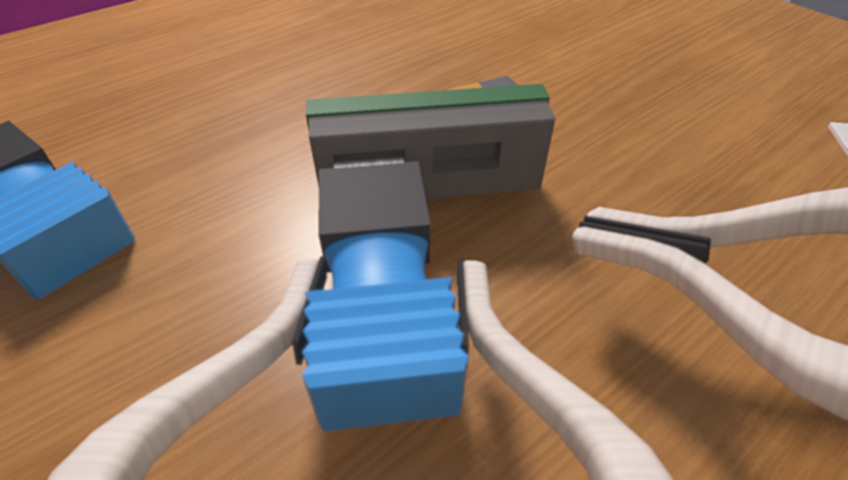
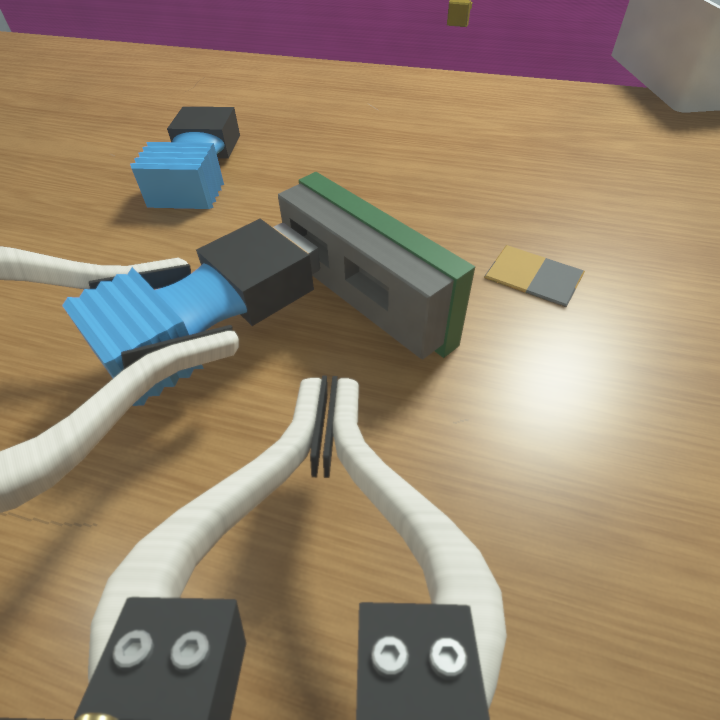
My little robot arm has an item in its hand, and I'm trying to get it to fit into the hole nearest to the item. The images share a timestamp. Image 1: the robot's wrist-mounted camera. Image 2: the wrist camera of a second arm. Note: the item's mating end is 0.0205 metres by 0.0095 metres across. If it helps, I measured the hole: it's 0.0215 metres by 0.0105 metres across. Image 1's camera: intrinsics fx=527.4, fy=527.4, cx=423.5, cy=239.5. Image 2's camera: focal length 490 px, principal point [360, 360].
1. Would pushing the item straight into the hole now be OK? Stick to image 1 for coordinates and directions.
Yes. It's lined up and straight, so guide it straight in.
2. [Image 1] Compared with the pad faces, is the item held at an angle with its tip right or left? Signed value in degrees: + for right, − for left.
-8
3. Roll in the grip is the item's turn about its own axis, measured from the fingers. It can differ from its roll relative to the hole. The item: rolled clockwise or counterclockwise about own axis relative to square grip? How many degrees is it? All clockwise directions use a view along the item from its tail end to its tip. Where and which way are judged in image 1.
0 degrees
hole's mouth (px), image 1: [370, 165]
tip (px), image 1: [369, 171]
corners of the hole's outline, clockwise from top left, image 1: [333, 154], [404, 149], [405, 176], [337, 181]
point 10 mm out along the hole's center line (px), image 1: [372, 186]
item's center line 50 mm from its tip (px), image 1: [381, 303]
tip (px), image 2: [302, 245]
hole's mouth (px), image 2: [309, 242]
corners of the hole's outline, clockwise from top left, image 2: [289, 217], [327, 244], [329, 268], [293, 241]
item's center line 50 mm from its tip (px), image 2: [176, 313]
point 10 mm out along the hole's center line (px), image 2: [286, 255]
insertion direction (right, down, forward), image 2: [0.74, -0.52, 0.42]
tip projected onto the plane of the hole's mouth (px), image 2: [308, 242]
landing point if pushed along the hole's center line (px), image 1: [369, 165]
